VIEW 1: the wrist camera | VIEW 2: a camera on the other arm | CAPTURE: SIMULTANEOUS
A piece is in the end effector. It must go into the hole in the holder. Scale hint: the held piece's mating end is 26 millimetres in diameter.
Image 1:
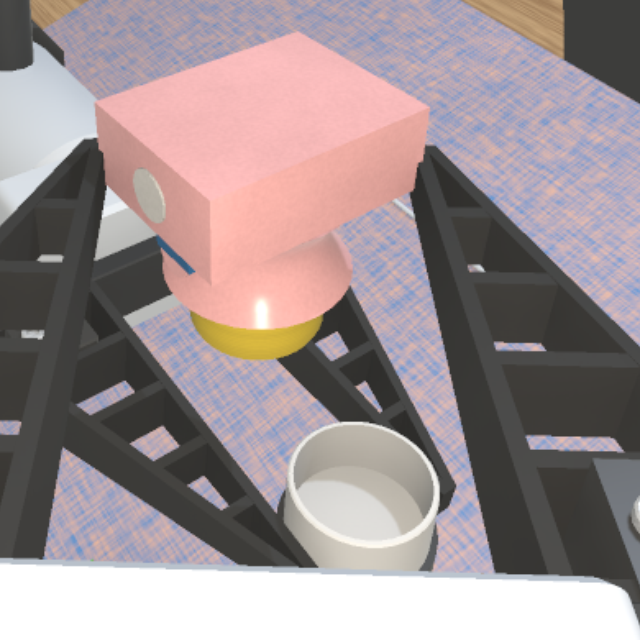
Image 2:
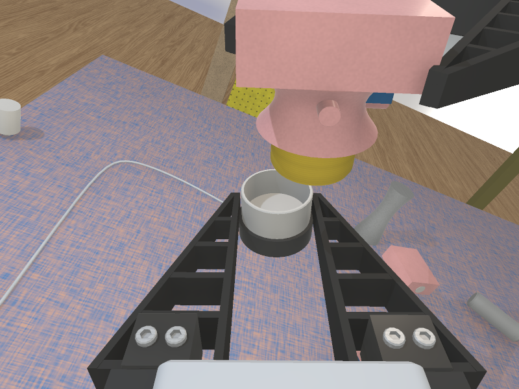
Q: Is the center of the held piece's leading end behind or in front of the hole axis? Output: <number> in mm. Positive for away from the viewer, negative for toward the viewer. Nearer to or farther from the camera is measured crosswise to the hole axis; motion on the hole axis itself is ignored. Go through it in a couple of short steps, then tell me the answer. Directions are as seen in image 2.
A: Image 2: tip at [310, 162], hole at [276, 189]
Image 1: tip at [256, 313], hole at [363, 479]
Let g be the gap along the axis, d the offset away from image 2's camera, and s the offset to the right in image 2
s ≈ 11.6 mm
In image 2 it looks 9.0 mm out along the axis: 0.79 g + 0.62 d - 0.03 s = 9.0
In image 1 it looks 26.0 mm out along the axis: 0.63 g - 0.55 d - 0.54 s = 26.0
Solving: g = 30.5 mm, d = -23.8 mm
Answer: -23.8
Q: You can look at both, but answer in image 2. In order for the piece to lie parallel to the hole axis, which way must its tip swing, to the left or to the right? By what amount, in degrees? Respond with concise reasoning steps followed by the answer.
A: Tip at [310, 162]
30 mm back along its center line: [323, 69]
If it were straight, that would be at [320, 69]
The difference has a component of 3.2 px to the right
At about 3.76 px/mm, that's 3.2 / 3.76 = 0.9 mm
Its back end leans asin(0.9 / 30) = 2° that way, so its tip points to the left
Answer: 2° right
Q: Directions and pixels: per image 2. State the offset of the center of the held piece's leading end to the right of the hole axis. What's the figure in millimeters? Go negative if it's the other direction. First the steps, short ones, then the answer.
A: Tip at [310, 162], hole at [276, 189]
Gap along the axis ≈ 30.6 mm
Pushed straight in, it lands at [303, 230]
Its miss has a component of 29.5 px to the right
Scale that way ≈ 2.54 px/mm
Offset = 29.5 / 2.54 = 11.6 mm
Answer: 11.6
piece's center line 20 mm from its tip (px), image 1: [257, 234]
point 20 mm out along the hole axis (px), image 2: [278, 148]
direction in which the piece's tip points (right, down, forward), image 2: [-0.03, 0.78, 0.63]
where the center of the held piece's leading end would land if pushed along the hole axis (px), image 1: [251, 420]
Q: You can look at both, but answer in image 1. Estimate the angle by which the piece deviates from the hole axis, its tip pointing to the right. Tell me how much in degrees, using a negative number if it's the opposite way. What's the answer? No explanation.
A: 1
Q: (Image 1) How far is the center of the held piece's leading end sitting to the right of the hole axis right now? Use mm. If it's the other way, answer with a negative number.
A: -24.0
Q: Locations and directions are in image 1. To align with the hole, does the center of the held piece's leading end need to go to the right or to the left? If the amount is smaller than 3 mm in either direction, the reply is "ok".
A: right
